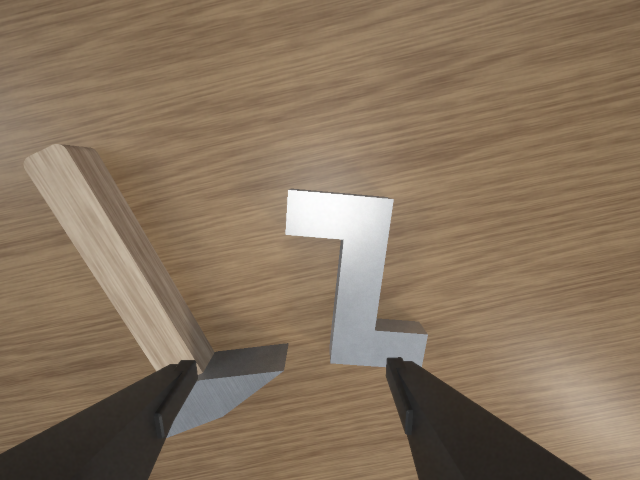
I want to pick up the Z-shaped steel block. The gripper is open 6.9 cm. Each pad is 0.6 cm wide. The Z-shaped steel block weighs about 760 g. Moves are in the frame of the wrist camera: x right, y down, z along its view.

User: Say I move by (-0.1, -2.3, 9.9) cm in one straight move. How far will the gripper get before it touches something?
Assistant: About 8.7 cm
